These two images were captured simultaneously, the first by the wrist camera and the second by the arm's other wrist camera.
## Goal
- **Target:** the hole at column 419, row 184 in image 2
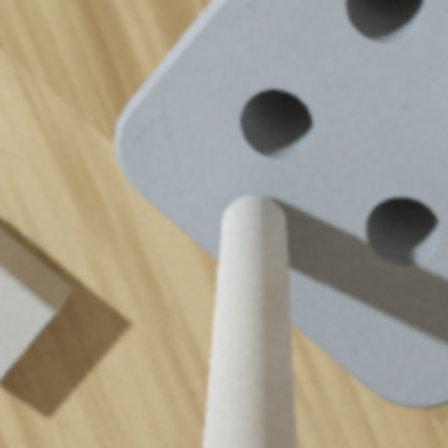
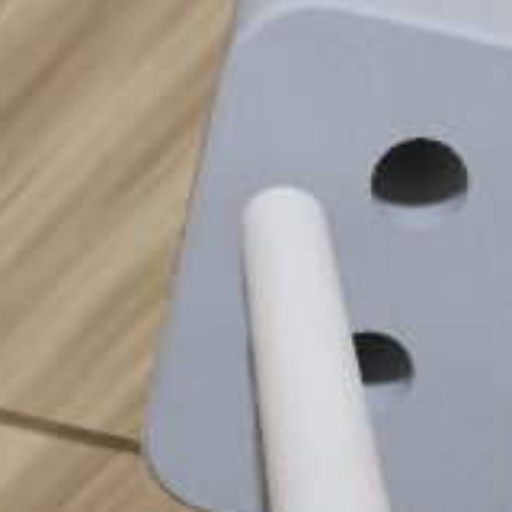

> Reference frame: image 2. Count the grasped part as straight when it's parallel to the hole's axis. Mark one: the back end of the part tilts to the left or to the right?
right
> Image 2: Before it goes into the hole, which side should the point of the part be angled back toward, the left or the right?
It should be angled back toward the right.
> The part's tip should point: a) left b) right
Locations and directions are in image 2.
b
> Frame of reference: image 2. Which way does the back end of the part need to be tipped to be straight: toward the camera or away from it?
The back end needs to be tipped toward the camera.
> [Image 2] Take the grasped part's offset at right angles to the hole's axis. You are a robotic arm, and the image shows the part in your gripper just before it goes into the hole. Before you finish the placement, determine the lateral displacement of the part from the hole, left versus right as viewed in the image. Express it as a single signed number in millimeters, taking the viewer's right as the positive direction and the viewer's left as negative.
-13.1 mm
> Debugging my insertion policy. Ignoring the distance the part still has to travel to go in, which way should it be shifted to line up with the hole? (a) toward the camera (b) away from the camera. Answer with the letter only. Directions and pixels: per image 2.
a
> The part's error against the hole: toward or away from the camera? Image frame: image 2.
Away
